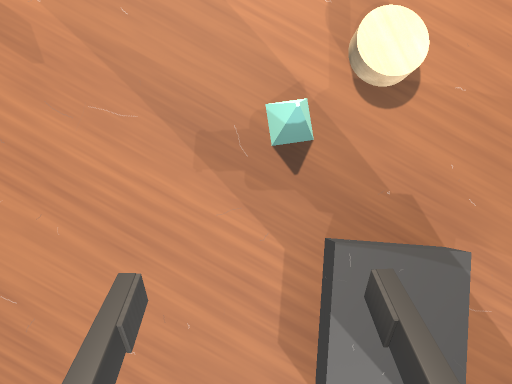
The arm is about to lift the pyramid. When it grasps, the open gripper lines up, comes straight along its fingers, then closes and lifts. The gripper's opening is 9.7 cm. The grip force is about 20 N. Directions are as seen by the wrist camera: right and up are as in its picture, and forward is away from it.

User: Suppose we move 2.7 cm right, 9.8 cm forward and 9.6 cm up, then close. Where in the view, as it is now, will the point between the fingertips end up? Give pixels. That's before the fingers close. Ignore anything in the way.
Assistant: [292, 117]

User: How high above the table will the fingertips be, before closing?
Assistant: 1.8 cm

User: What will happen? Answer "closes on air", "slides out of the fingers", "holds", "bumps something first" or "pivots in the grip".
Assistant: holds
